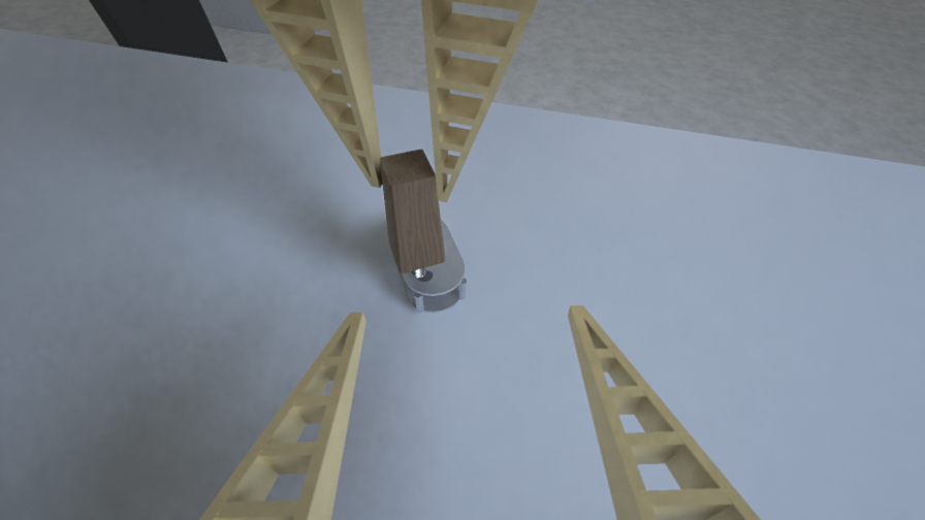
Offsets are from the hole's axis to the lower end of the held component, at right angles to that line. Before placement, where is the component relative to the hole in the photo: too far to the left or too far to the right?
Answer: It's too far to the left.
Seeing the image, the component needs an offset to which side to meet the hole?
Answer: The right
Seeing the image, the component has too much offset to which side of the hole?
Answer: The left
